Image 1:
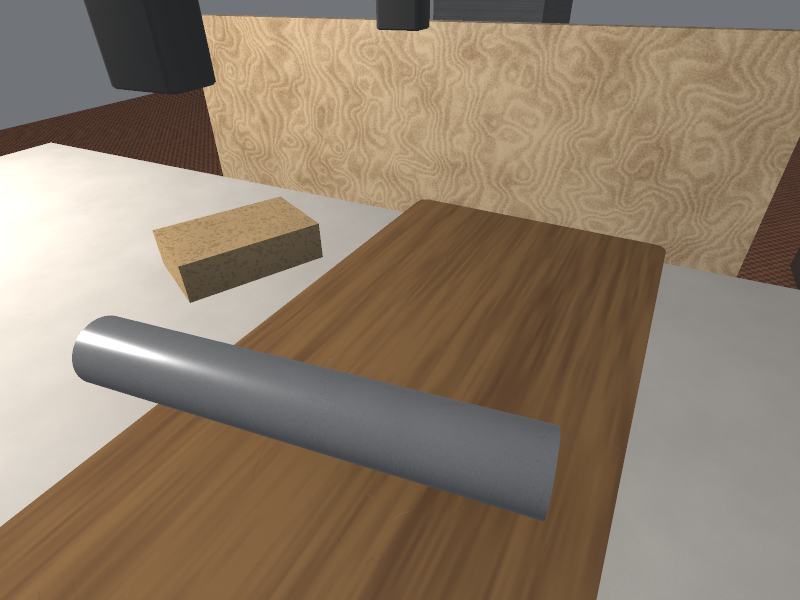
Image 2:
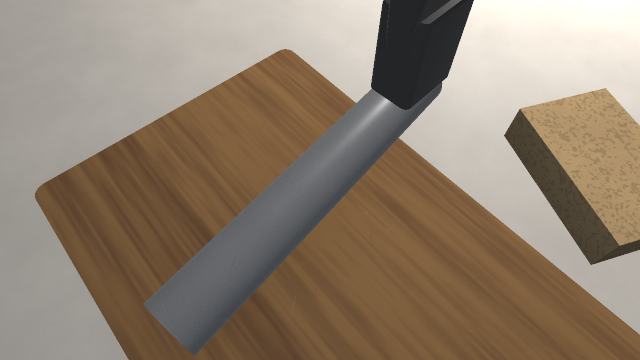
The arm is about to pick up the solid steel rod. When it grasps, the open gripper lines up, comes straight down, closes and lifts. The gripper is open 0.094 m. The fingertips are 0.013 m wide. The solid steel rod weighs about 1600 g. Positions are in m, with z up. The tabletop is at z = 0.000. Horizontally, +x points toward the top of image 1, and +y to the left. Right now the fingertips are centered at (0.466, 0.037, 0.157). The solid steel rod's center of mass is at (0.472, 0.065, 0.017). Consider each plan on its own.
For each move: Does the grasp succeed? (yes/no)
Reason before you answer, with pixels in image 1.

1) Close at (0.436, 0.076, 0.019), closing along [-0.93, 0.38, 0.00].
Open fingertips: (150, 593) and (311, 386)
Their height above the table: 0.019 m
Way in: a finger hits the solid steel rod at (321, 368).
Answer: no

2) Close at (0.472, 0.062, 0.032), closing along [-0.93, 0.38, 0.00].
Open fingertips: (221, 465) and (346, 315)
Their height above the table: 0.032 m
Way in: clear.
The fingers overlap it by 0.003 m from their tips.
They meet a corner or a slope.
That's too steep for friction to hold.
Answer: no
